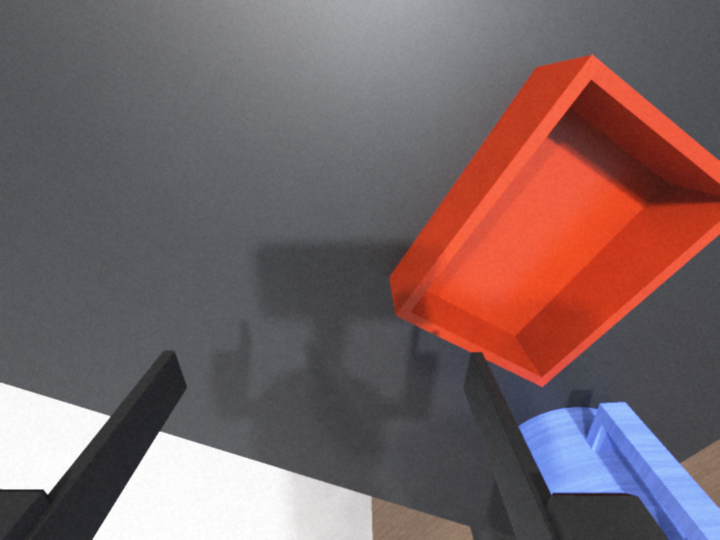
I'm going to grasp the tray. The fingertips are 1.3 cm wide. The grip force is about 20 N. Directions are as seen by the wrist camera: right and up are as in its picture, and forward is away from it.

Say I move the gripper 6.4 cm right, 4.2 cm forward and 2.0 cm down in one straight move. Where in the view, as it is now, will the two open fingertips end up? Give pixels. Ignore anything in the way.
[400, 387] and [591, 388]

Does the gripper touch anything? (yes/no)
no
